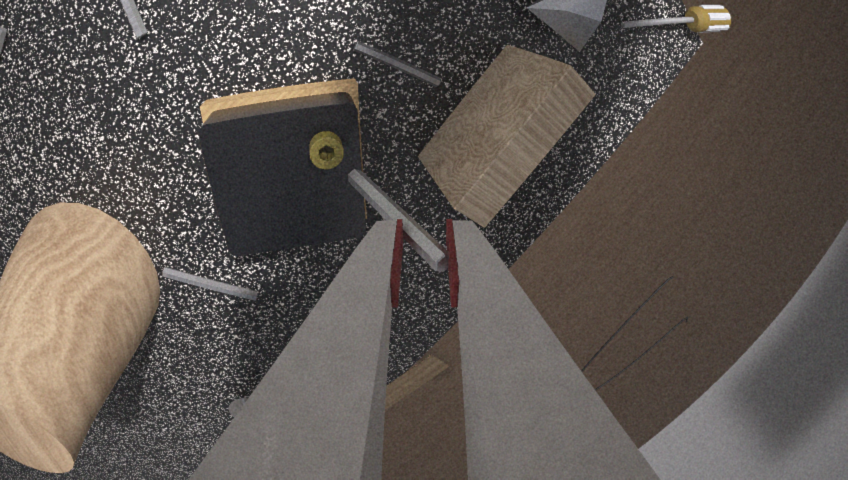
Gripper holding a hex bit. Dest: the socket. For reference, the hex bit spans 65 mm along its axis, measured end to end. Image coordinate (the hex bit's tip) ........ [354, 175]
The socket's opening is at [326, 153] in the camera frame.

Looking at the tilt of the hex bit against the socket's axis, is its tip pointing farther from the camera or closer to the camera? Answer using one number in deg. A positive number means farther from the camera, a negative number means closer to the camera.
-4
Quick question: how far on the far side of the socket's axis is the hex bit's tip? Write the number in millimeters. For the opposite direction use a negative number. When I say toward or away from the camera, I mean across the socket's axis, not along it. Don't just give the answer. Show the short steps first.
Tip at [354, 175], socket at [326, 153]
Gap along the axis ≈ 14.6 mm
Pushed straight in, it lands at [350, 162]
Its miss has a component of 13.8 px farther from the camera
Scale that way ≈ 2.1 px/mm
Offset = 13.8 / 2.1 = 6.6 mm
=> 6.6
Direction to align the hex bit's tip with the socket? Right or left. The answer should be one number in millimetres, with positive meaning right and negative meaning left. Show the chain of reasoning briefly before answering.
Tip at [354, 175], socket at [326, 153]
Gap along the axis ≈ 14.6 mm
Pushed straight in, it lands at [350, 162]
Its miss has a component of 21.3 px right
Scale that way ≈ 2.28 px/mm
Offset = 21.3 / 2.28 = 9.3 mm
=> -9.3
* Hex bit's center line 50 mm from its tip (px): [417, 237]
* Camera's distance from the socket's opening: 17.9 cm
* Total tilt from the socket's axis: 16 degrees
